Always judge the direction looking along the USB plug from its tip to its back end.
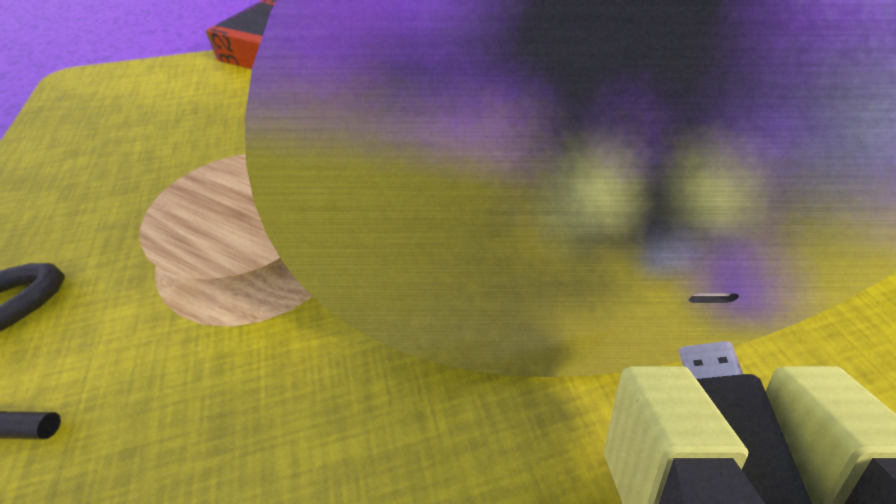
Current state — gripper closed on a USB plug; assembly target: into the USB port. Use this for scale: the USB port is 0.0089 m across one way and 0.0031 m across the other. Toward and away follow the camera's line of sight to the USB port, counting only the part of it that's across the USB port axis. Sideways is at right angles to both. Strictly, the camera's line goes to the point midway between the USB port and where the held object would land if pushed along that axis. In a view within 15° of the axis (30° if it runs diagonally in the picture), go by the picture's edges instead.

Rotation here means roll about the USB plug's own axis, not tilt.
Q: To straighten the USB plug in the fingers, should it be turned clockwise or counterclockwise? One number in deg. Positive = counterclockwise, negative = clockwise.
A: 25
